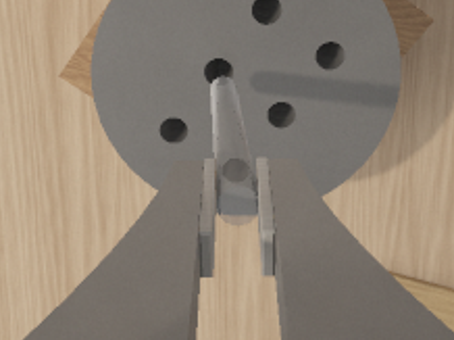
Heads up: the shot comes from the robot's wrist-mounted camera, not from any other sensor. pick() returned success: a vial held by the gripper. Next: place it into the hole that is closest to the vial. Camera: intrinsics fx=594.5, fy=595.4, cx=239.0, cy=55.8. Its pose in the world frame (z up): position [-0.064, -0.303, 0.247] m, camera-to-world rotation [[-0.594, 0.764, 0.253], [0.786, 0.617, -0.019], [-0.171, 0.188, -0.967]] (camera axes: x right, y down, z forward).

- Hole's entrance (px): (218, 72)
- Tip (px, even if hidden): (223, 88)
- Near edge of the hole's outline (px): (219, 58)
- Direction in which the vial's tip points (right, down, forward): [-0.06, -0.23, 0.97]
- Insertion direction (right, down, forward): [-0.01, -0.32, 0.95]
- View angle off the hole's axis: 20.5 deg
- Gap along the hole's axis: 12.5 mm
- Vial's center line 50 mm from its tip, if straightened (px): (220, 168)
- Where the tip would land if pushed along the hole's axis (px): (223, 74)
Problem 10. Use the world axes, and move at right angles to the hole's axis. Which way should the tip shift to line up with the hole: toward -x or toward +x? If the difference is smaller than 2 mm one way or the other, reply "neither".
neither
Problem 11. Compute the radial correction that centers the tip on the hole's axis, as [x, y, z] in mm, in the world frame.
[0.5, -1.7, 0.4]
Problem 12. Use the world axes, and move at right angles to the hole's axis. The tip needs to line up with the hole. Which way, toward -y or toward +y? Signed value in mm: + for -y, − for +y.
1.7
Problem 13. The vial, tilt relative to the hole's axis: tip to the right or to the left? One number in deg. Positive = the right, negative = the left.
-2.6
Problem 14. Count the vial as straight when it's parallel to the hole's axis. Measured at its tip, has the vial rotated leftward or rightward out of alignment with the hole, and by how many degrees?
Leftward, 2.6°
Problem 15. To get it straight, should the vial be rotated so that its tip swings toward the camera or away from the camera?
Toward the camera
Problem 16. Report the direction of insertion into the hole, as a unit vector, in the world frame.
[0.00, -0.23, -0.97]
